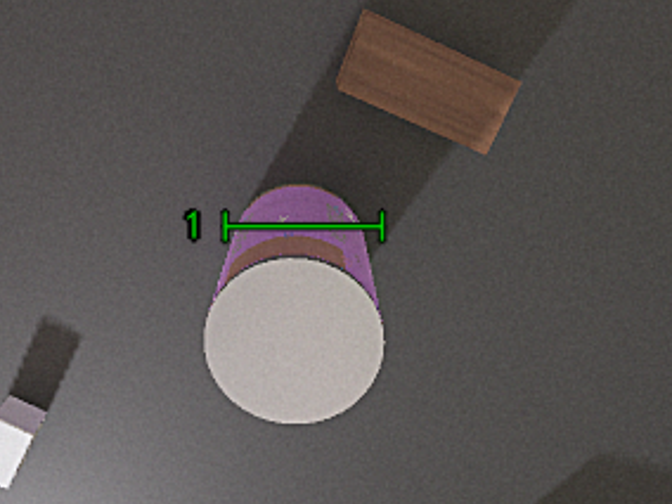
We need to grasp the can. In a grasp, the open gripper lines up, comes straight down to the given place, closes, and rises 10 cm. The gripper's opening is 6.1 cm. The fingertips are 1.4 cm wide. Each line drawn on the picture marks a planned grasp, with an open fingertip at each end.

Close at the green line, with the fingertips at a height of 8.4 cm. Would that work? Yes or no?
No
